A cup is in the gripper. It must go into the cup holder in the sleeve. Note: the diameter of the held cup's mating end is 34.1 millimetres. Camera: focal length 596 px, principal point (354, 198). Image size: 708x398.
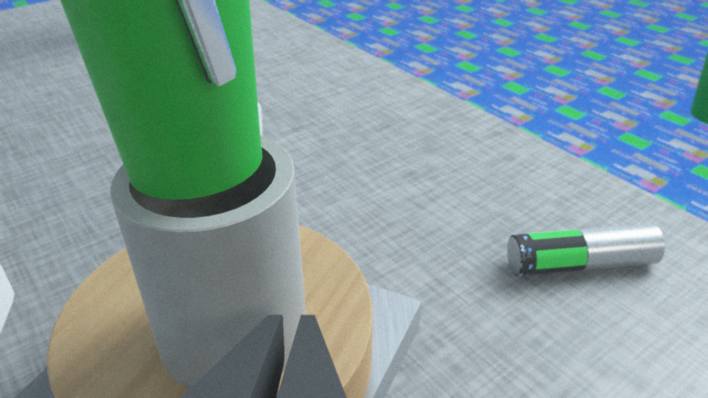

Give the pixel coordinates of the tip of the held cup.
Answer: (196, 162)

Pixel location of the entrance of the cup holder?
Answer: (203, 173)

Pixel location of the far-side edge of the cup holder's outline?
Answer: (197, 138)

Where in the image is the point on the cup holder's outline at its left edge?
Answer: (129, 186)

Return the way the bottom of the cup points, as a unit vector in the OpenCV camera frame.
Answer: [0.05, 0.83, 0.56]

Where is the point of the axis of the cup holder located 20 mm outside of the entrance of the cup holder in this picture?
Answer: (190, 104)

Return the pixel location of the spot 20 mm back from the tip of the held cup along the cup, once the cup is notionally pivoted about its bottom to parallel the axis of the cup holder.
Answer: (182, 92)

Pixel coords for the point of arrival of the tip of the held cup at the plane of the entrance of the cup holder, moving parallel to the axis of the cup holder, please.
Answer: (197, 169)

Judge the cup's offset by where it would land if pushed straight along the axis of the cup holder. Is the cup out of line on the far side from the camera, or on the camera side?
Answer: On the far side from the camera, 2.5 mm.

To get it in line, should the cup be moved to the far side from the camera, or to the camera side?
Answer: To the camera side, 2.5 mm.

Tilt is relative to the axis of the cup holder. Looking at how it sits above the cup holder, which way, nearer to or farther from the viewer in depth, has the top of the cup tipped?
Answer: Away from the viewer

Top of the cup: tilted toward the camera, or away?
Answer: Away

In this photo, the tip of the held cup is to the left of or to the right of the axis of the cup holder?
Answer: Left

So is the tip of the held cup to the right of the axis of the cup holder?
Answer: No

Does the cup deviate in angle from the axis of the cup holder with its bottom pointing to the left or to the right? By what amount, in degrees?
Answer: 1.4° right

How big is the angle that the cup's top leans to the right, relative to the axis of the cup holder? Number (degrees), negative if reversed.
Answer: -1.4
